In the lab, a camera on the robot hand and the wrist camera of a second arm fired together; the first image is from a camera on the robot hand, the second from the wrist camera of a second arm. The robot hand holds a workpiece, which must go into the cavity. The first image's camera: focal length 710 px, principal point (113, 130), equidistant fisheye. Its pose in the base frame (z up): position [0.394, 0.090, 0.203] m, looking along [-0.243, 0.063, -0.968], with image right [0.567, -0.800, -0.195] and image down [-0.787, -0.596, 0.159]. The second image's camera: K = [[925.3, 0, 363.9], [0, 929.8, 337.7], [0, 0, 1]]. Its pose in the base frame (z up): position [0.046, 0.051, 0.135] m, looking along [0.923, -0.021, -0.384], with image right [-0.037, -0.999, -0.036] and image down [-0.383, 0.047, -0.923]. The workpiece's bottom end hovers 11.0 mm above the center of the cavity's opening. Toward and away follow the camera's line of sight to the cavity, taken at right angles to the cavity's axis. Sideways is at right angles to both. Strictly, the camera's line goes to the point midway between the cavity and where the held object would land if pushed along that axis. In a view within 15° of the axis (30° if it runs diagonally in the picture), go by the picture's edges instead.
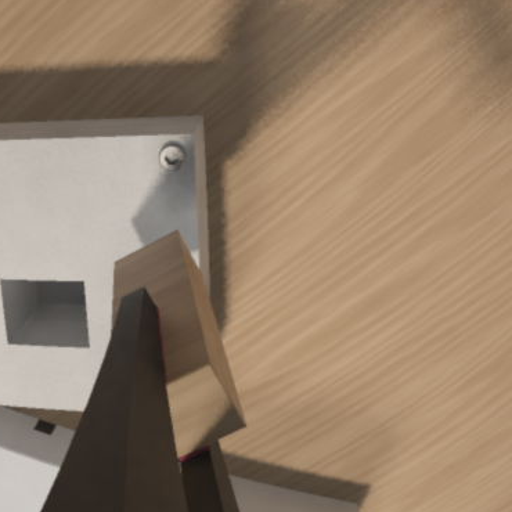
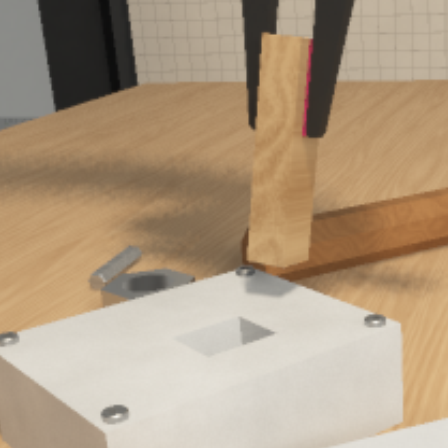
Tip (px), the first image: (158, 268)
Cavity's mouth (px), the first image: (44, 314)
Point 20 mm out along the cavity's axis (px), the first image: (21, 345)
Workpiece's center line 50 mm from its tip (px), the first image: (170, 363)
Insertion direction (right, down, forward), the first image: [0.19, -0.16, 0.97]
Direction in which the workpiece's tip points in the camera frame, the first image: [0.02, -0.15, 0.99]
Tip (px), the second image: (278, 260)
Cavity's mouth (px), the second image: (224, 335)
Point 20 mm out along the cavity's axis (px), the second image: (217, 270)
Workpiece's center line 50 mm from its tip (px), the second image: (290, 101)
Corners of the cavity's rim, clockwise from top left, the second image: (171, 337), (239, 316), (277, 333), (208, 357)
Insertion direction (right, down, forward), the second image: [0.04, 0.92, 0.38]
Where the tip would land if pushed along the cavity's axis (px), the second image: (280, 292)
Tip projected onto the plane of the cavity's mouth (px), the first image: (164, 253)
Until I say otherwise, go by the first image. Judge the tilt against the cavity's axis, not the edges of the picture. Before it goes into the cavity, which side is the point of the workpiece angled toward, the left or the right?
It's angled toward the left.
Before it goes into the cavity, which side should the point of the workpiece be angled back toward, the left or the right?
It should be angled back toward the right.
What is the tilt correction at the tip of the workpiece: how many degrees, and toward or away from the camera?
5° toward the camera
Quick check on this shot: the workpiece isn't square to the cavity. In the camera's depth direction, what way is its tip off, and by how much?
Away from the camera, 5°
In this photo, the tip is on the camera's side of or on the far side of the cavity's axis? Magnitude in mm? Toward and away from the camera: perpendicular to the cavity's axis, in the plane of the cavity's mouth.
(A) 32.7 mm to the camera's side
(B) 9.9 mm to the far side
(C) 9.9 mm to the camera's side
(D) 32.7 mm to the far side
A
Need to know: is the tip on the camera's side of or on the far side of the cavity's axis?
Camera's side
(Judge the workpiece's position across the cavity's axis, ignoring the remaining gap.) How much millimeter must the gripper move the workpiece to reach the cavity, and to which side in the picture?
19.3 mm to the left
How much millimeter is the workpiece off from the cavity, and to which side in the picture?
19.3 mm to the right
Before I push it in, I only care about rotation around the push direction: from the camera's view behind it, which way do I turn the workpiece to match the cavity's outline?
Clockwise
